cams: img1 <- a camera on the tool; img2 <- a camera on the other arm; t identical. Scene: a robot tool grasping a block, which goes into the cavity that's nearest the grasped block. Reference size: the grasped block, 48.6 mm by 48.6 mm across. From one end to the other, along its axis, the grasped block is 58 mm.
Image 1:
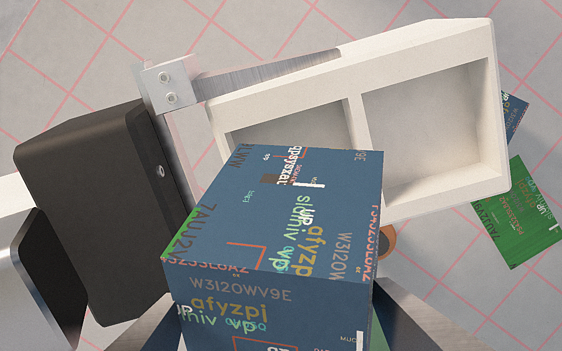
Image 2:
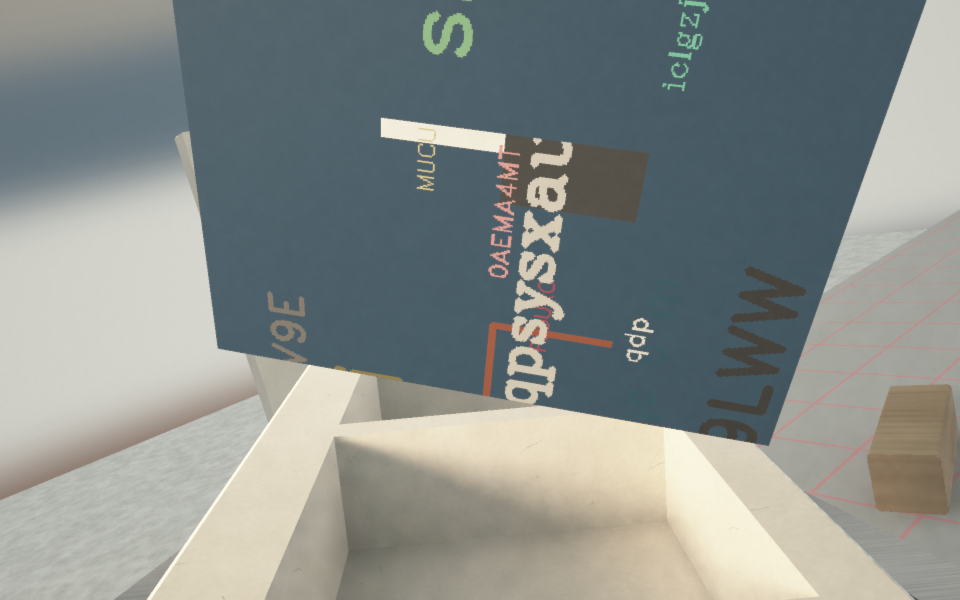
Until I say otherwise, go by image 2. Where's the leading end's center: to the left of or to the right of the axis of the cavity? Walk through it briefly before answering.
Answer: Leading end at (520, 268), cavity at (511, 494)
Gap along the axis ≈ 27.7 mm
Pushed straight in, it lands at (537, 492)
Its miss has a component of 26.3 px right
Scale that way ≈ 8.25 px/mm
Offset = 26.3 / 8.25 = 3.2 mm
Answer: right

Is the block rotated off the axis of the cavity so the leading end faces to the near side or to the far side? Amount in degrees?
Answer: far side, 20°

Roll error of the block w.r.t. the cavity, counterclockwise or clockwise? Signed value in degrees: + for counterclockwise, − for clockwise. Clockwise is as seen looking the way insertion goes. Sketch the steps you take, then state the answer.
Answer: Across its leading end, its midline runs from (317, 236) to (738, 301)
Matched to the cavity, that would run from (304, 258) to (727, 277)
So it's rolled about 13° clockwise
Answer: -13

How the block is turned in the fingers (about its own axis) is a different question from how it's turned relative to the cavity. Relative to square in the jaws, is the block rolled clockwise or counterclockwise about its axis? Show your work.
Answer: Across its leading end, its midline runs from (317, 236) to (738, 301)
Square in the fingers, that would run from (320, 233) to (738, 305)
So it's rolled about 2° counterclockwise
Answer: counterclockwise

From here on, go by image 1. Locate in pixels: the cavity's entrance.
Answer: (302, 173)

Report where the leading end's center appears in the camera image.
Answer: (311, 206)

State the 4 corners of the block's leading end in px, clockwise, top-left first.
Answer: (239, 143), (383, 150), (377, 264), (254, 250)

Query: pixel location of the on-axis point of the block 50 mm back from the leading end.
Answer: (276, 315)

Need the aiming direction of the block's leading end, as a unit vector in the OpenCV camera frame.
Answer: [0.24, -0.52, 0.82]

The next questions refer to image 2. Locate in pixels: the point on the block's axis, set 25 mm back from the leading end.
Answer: (545, 42)

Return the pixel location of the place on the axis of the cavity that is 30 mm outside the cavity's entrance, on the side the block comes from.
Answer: (490, 250)

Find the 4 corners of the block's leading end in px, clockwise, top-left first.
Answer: (379, 166), (719, 214), (768, 446), (217, 349)

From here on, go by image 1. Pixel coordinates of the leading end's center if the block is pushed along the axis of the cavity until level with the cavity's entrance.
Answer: (303, 180)
